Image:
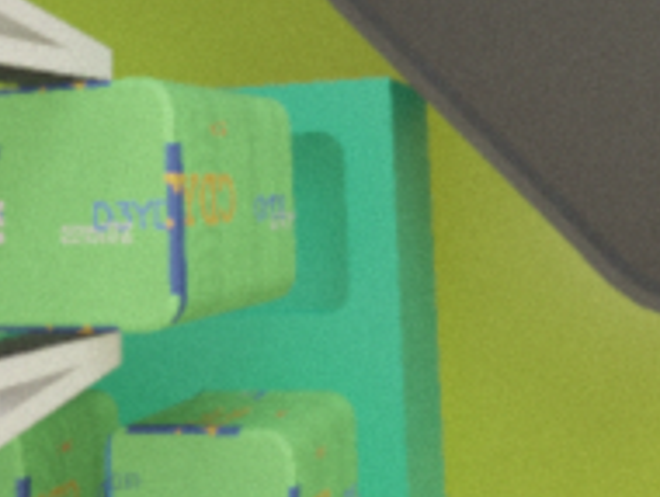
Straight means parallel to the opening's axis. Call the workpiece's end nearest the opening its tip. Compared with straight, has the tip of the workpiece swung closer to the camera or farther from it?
closer

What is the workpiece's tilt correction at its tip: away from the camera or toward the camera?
The tip needs 3° away from the camera.

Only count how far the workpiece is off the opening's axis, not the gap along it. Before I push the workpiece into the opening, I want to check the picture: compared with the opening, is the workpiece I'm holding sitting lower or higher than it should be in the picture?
higher

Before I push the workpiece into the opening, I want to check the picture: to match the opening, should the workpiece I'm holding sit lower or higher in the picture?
lower

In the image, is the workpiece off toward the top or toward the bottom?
Top
